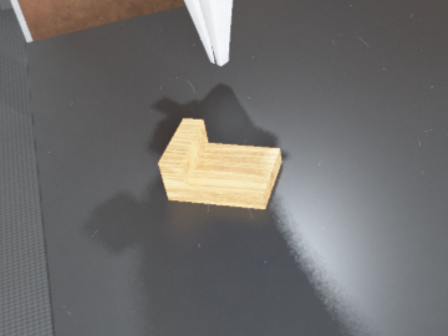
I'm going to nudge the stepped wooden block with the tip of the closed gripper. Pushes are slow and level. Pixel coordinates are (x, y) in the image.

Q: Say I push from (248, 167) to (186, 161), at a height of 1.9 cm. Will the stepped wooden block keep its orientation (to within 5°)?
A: Yes
